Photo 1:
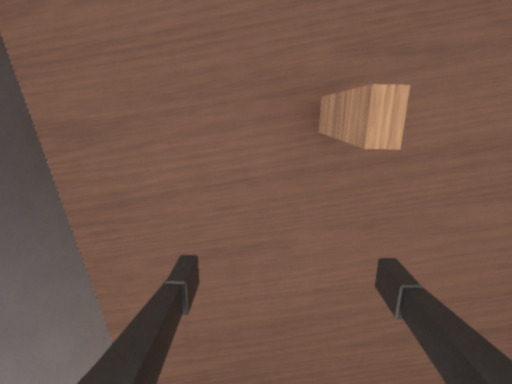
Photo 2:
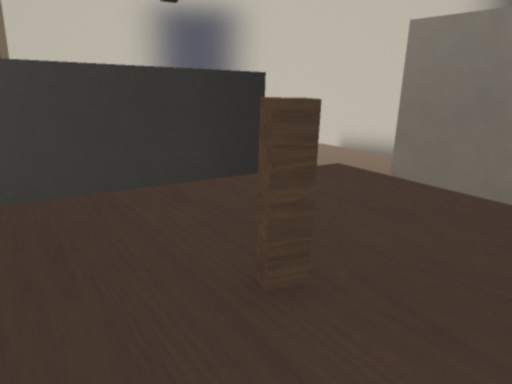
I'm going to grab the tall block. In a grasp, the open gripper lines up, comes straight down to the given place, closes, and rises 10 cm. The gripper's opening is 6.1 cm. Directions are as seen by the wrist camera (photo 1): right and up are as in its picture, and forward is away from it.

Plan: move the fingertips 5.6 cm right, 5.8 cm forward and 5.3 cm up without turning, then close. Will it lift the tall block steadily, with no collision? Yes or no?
Yes

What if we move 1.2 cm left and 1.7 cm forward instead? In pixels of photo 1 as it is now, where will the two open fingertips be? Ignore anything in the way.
(177, 258) and (327, 260)

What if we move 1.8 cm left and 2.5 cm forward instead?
(169, 254) and (310, 256)

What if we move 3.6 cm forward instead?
(214, 249) and (343, 250)

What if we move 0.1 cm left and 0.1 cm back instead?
(196, 270) and (375, 273)

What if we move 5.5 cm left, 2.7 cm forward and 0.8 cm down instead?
(86, 270) and (224, 273)

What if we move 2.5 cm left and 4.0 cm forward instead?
(165, 247) and (290, 249)

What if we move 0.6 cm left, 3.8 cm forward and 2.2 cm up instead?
(203, 203) and (330, 204)
